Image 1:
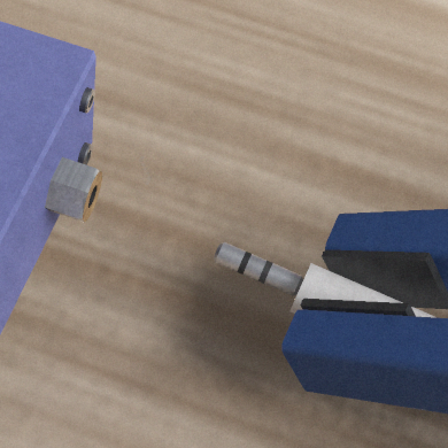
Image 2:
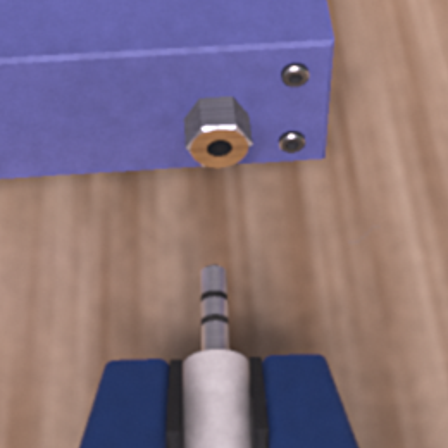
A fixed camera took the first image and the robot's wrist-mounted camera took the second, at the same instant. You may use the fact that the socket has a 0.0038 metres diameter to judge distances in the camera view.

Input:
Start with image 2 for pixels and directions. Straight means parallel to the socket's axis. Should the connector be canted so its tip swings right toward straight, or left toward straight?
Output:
Left
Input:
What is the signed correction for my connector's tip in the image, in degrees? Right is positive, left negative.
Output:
-3°
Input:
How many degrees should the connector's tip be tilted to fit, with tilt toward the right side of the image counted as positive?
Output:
-3°
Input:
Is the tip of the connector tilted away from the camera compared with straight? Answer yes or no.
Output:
no
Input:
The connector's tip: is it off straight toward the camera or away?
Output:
Toward, by 5°.
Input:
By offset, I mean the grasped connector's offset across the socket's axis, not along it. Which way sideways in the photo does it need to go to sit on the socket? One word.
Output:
right
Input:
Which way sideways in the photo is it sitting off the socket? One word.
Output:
left
